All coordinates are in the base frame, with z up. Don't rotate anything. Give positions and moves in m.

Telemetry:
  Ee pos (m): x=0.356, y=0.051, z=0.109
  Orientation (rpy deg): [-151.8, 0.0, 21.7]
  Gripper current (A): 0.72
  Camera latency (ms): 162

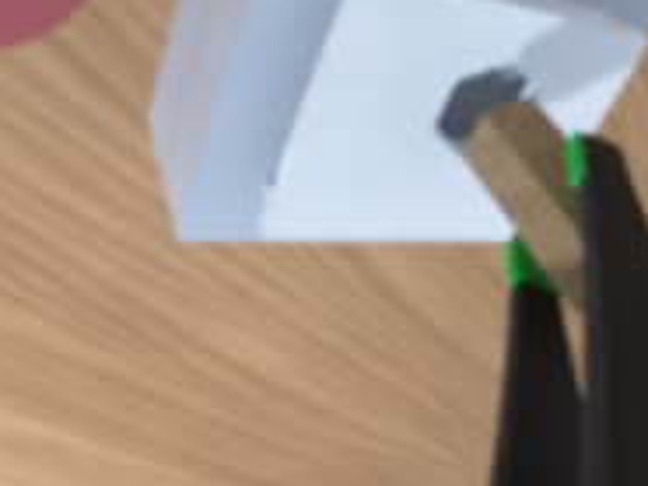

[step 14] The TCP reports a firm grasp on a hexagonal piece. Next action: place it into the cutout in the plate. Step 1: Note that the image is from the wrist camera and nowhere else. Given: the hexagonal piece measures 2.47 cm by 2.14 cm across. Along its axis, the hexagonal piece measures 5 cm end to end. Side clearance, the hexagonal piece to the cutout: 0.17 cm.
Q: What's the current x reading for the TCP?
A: 0.356
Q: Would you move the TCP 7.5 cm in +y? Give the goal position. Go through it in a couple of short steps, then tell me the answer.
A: Now at x=0.356, y=0.051, z=0.109
Move by x=0.000, y=0.075, z=0.000
x: 0.356 + 0.000 = 0.356
y: 0.051 + 0.075 = 0.126
z: 0.109 + 0.000 = 0.109
Answer: x=0.356, y=0.126, z=0.109
